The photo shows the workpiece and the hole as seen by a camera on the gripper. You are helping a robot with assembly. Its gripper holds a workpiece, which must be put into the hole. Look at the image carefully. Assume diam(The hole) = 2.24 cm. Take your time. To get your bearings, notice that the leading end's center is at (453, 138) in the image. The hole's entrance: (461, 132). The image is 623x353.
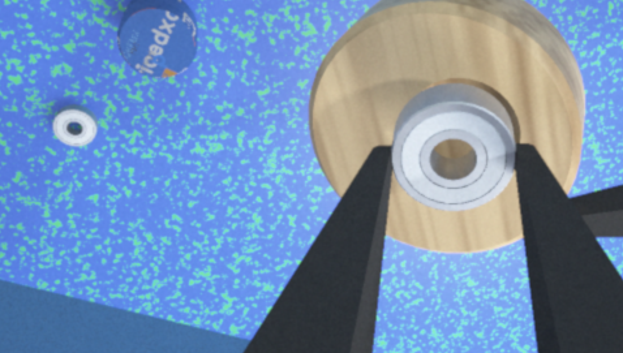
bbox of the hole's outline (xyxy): [405, 77, 520, 183]
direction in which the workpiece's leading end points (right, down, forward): [0.05, -0.54, 0.84]
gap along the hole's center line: 8.3 mm
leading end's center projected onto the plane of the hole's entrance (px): (461, 118)
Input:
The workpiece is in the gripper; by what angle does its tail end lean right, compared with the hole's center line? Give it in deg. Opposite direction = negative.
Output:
11
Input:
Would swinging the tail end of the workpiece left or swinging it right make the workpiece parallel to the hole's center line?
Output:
left
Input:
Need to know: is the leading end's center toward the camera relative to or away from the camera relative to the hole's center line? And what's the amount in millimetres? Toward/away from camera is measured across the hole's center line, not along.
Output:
toward, 2.8 mm
